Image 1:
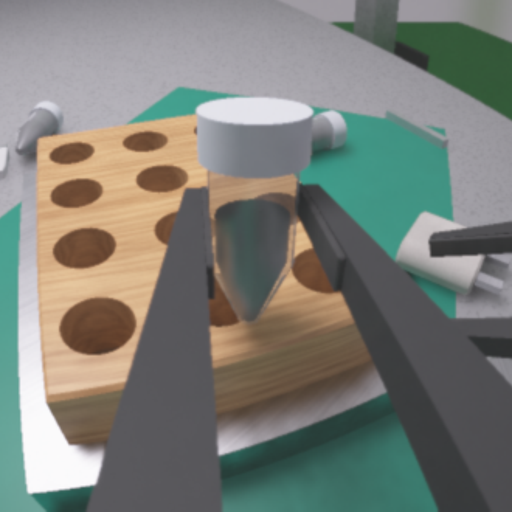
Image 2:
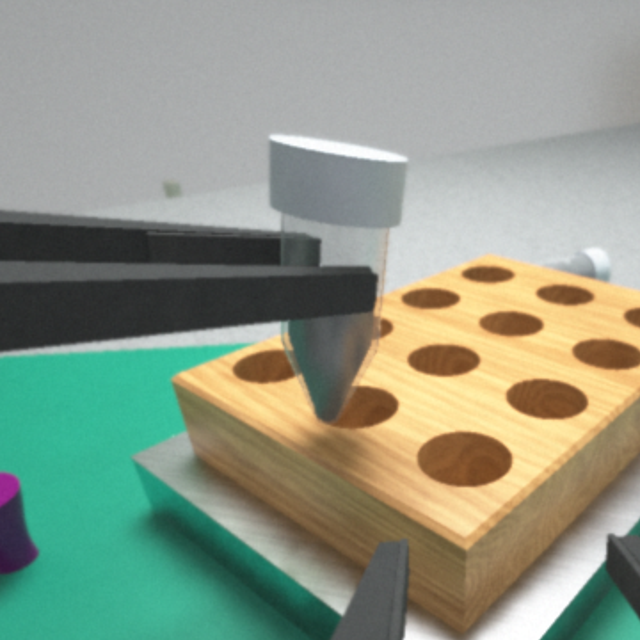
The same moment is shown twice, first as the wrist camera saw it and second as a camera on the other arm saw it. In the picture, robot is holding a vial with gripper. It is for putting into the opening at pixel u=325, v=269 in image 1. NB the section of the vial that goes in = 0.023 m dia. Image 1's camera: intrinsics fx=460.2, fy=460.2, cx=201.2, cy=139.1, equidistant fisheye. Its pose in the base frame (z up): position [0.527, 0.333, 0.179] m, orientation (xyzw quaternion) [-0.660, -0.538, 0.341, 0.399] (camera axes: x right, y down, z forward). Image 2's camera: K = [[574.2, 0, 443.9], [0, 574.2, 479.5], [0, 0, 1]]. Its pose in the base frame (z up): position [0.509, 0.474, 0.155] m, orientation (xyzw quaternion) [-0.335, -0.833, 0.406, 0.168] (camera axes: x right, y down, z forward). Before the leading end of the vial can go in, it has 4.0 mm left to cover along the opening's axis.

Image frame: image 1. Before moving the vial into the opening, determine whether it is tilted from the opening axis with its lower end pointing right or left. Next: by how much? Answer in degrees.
2° right
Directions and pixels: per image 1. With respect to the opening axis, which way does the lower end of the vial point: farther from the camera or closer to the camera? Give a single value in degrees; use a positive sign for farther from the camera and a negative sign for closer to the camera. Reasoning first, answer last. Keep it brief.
Lower end at (248, 318)
50 mm back along its center line: (253, 156)
If it were straight, that would be at (257, 171)
The difference has a component of 18.0 px farther from the camera
At about 2.15 px/mm, that's 18.0 / 2.15 = 8.4 mm
Its top leans asin(8.4 / 50) = 10° that way, so its lower end points closer to the camera
So: -10
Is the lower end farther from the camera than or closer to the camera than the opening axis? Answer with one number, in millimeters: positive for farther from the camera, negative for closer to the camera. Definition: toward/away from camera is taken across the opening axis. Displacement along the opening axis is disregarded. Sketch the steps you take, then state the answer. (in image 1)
Image 1: lower end at (248, 318), opening at (325, 269)
Image 2: lower end at (326, 419), opening at (464, 457)
Let g be the gap along the axis, d the offset away from image 1's camera, and s the offset to the right in image 1
s ≈ -21.9 mm
In image 1 it looks -18.5 mm out along the axis: 0.75 g + 0.66 d + 0.06 s = -18.5
In image 2 it looks -36.3 mm across the axis (right is positive): 0.93 d + 0.37 s = -36.3
Solving: g = 3.8 mm, d = -30.3 mm
So: -30.3
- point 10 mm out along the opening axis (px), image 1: (329, 246)
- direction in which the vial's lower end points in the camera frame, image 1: [0.02, 0.96, 0.29]
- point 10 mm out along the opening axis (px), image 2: (466, 423)
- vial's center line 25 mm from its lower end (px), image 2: (331, 325)
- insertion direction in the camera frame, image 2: [-0.01, 0.79, 0.61]
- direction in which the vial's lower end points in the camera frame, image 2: [-0.15, 0.83, 0.53]
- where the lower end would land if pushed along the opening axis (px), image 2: (328, 432)
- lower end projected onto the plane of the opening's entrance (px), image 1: (248, 327)
